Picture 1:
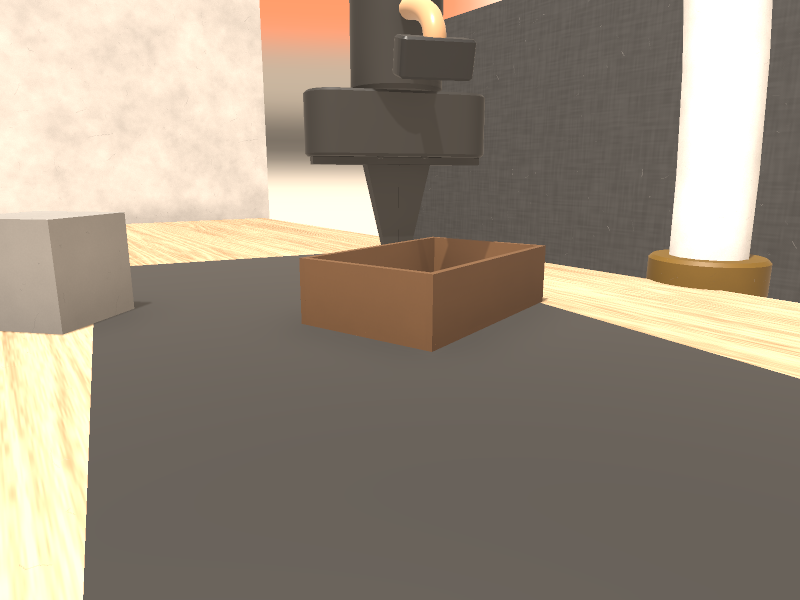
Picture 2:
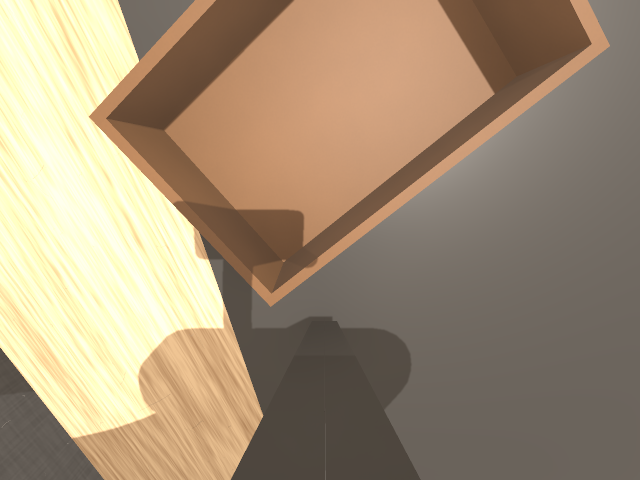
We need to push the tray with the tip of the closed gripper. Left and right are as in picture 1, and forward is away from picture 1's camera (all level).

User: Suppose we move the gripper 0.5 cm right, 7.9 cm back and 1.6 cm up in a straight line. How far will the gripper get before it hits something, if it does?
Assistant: About 4.0 cm
